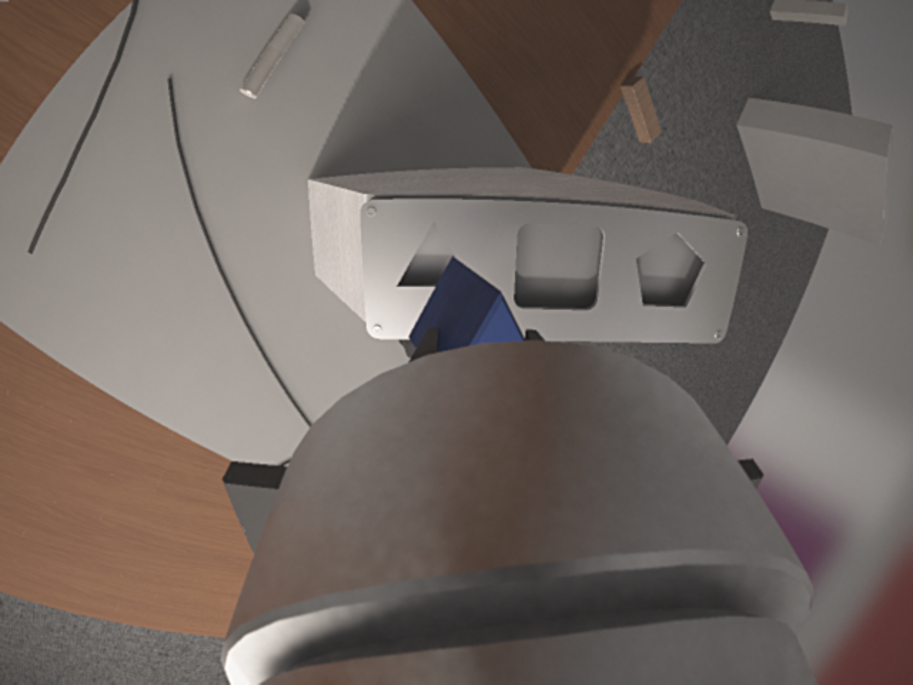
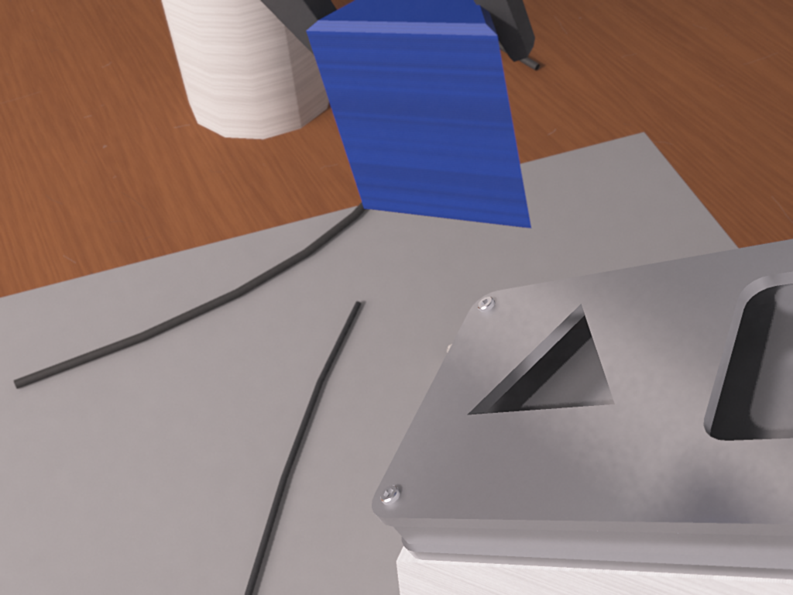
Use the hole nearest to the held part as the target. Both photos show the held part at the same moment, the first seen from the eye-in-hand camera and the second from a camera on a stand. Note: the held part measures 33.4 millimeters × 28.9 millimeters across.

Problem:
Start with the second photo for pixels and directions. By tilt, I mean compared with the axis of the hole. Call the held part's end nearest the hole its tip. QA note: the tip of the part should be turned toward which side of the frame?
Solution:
Right
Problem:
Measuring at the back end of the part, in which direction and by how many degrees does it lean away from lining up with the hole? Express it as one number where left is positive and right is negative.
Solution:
-16°
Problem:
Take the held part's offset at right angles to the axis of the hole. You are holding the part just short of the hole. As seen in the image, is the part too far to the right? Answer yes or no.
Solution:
Yes
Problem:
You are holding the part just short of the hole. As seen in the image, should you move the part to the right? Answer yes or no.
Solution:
No
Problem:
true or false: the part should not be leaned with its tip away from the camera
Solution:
true
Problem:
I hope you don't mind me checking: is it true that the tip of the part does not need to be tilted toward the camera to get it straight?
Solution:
No
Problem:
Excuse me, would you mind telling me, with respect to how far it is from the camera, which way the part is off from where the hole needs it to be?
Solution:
Too near the camera
